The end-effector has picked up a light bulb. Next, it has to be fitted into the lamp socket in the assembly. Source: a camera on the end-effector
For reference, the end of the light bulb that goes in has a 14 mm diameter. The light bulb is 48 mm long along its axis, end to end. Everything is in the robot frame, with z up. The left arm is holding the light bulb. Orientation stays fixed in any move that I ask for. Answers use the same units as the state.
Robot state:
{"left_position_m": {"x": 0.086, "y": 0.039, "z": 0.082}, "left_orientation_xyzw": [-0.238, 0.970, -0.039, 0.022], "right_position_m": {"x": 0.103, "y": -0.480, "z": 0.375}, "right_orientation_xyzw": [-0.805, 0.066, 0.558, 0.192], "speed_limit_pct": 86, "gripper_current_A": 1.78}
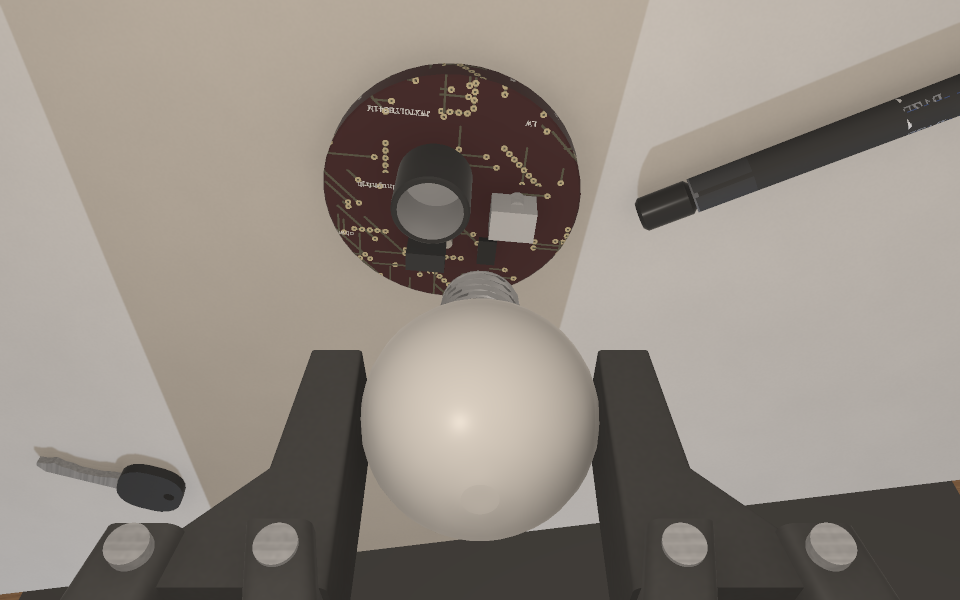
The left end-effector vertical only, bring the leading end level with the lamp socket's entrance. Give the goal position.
{"x": 0.086, "y": 0.039, "z": 0.044}

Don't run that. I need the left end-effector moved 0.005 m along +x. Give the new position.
{"x": 0.091, "y": 0.039, "z": 0.082}
